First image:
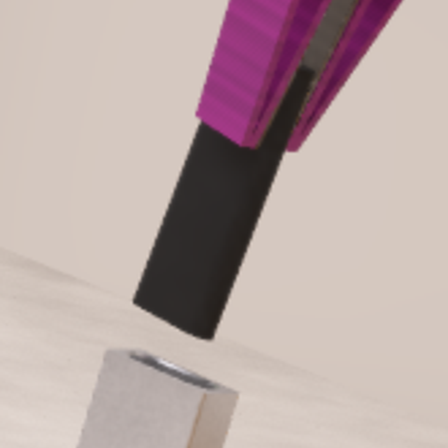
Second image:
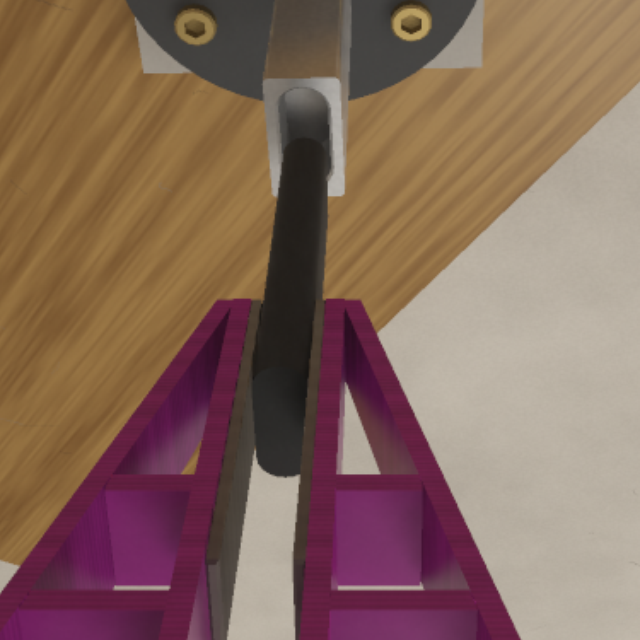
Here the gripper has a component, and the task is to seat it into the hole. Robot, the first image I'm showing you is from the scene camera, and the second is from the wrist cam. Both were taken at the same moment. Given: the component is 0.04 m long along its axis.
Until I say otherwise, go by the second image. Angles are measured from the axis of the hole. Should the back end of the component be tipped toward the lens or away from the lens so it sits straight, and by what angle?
Away from the lens, 4.4°
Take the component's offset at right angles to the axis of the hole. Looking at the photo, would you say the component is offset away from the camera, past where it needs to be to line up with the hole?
Yes
